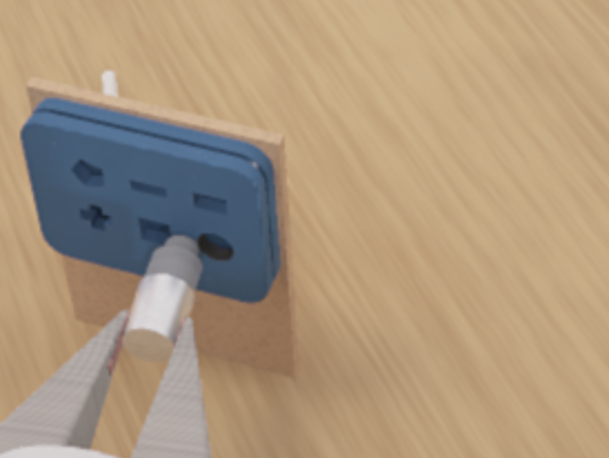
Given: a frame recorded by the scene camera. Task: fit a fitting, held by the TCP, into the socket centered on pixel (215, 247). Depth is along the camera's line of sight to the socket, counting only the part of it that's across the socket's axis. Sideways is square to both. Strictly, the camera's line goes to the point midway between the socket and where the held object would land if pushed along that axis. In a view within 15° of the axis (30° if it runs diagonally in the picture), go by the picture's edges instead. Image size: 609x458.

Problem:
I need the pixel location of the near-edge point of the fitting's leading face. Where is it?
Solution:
(187, 237)
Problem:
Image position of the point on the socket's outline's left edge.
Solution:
(197, 237)
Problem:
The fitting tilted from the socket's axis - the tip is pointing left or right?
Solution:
Left
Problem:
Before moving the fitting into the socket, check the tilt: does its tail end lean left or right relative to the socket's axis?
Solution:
Right
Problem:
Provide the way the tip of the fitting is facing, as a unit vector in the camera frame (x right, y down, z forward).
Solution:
[0.14, -0.64, 0.75]
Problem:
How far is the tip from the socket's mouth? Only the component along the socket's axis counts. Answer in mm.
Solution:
2.5 mm
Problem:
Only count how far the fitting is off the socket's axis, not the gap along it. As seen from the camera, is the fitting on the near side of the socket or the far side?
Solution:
far
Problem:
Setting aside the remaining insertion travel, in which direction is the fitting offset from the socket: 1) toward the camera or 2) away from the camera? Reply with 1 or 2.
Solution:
2
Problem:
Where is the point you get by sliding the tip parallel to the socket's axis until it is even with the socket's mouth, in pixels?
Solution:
(185, 241)
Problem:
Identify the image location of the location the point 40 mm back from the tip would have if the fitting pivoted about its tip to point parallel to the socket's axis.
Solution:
(135, 330)
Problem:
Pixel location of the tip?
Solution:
(182, 246)
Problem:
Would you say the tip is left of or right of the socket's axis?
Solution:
Left
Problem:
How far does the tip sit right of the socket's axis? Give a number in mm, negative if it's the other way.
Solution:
-10.4
